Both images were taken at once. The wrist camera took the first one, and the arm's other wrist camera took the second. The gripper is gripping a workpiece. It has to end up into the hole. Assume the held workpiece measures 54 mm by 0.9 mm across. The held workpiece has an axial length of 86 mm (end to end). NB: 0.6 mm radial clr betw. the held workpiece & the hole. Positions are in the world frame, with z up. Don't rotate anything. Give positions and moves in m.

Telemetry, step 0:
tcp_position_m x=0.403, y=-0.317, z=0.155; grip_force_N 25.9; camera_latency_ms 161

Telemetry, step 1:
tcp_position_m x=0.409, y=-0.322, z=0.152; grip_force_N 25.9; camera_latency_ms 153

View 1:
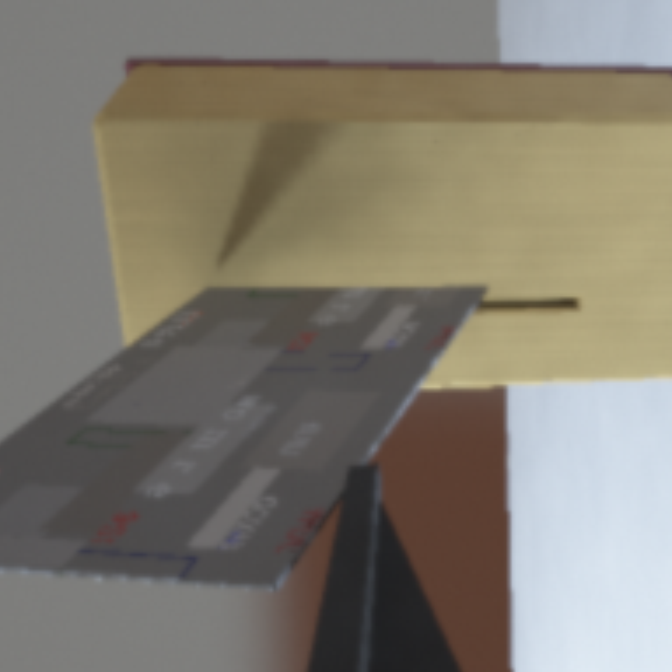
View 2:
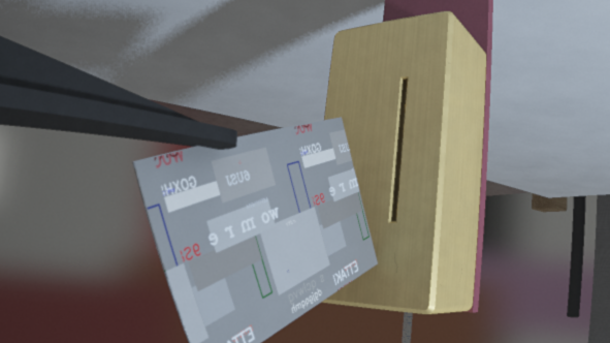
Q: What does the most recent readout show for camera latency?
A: 153 ms
